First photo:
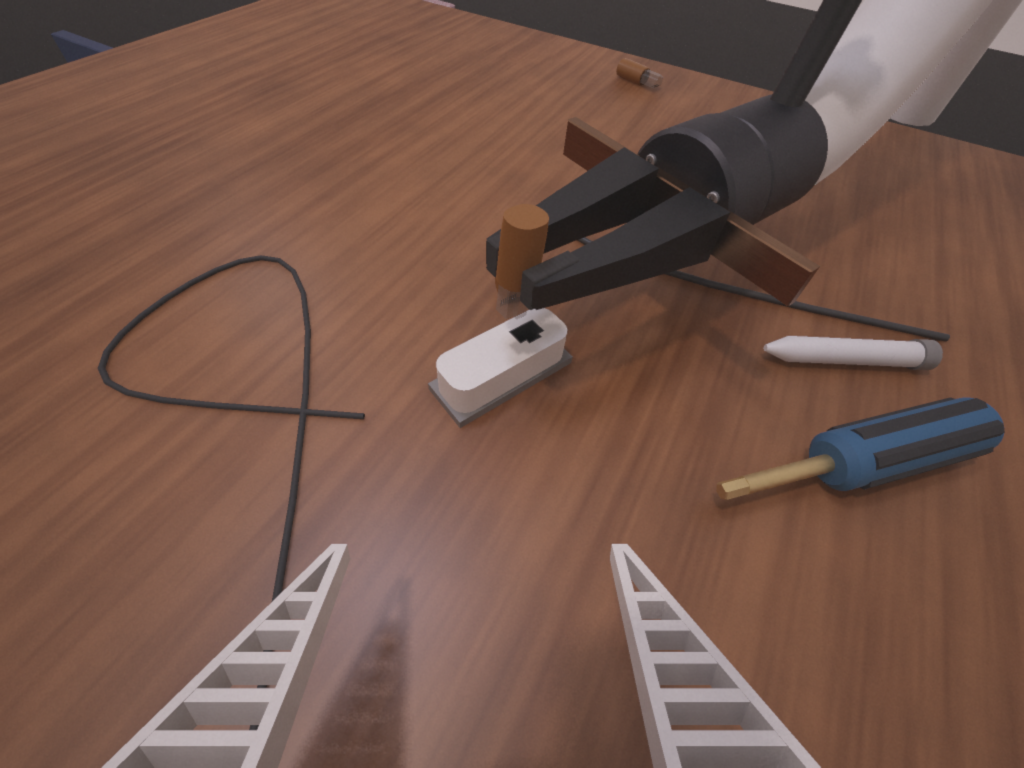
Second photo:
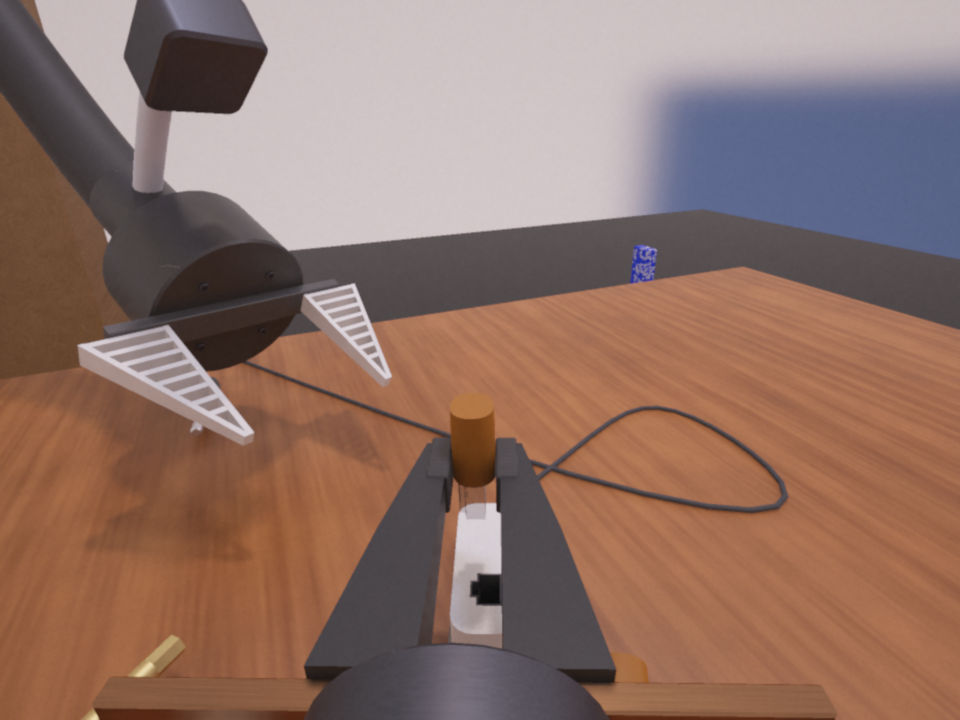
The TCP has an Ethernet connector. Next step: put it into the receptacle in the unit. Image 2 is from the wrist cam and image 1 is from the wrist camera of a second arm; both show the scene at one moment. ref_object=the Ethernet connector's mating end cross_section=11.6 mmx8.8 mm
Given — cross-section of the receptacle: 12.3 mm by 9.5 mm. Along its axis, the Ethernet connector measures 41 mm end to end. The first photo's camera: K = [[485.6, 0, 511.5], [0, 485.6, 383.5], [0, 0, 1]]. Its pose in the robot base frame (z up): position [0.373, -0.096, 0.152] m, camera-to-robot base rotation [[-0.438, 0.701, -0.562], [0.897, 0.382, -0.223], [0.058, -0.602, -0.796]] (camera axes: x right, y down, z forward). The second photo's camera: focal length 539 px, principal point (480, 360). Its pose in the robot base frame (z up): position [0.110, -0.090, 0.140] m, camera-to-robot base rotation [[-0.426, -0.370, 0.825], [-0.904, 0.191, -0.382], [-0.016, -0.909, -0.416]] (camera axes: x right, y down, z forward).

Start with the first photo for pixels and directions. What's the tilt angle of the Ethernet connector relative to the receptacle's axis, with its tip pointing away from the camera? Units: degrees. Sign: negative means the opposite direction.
-1
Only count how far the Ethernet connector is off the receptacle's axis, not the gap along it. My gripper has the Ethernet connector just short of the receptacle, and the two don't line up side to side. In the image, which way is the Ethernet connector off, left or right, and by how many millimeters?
Left, 7 mm
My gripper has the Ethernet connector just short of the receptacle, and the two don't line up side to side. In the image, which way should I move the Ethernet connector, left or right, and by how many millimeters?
Right, 7 mm
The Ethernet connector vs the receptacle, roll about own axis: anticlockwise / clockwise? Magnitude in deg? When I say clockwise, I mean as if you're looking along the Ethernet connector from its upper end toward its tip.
0 degrees
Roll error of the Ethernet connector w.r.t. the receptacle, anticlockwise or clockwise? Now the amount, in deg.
0 degrees
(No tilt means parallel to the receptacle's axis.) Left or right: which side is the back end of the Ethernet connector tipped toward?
Right
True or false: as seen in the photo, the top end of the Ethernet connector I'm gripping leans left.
False
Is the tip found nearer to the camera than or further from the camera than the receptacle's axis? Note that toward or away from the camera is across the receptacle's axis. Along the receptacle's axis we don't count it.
Nearer
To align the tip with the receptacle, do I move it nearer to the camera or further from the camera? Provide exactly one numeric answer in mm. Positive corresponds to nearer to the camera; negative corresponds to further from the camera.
-12
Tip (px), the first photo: (512, 309)
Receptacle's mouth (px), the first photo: (526, 331)
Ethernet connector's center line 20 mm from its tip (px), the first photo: (518, 268)
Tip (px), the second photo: (476, 507)
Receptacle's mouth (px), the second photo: (489, 589)
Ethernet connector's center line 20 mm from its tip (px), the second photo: (474, 461)
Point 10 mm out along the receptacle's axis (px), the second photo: (489, 567)
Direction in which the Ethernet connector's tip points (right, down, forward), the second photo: [0.03, 0.89, 0.46]
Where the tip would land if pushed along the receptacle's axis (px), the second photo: (477, 560)
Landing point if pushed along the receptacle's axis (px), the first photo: (509, 349)
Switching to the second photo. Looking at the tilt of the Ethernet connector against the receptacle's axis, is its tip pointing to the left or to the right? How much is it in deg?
1 degree right
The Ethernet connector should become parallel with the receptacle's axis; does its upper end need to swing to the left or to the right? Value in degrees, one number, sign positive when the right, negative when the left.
1
